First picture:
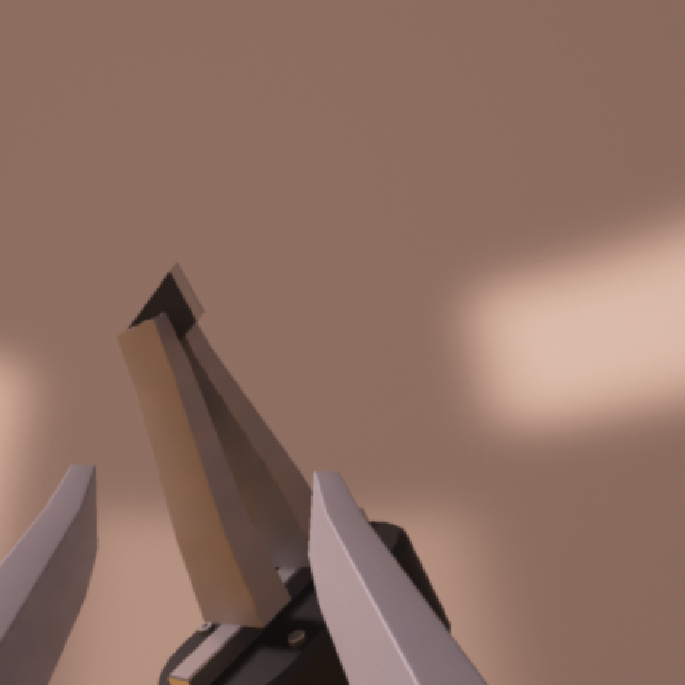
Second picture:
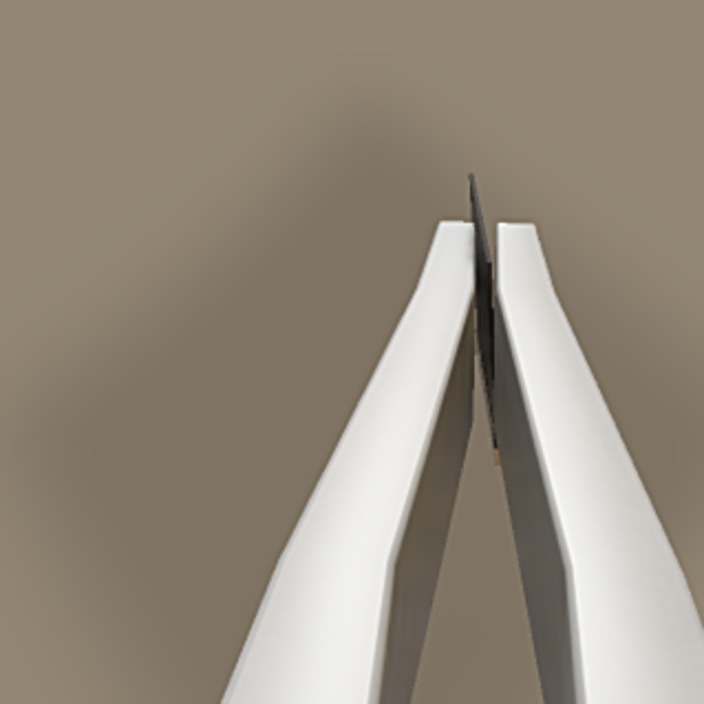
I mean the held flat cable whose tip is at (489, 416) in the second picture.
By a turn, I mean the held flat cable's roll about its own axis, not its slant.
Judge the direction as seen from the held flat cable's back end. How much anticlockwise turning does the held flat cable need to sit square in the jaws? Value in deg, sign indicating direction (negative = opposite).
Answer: -9.6

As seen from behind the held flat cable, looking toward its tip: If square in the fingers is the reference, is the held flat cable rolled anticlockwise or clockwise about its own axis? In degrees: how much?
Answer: Anticlockwise, 9.6 deg
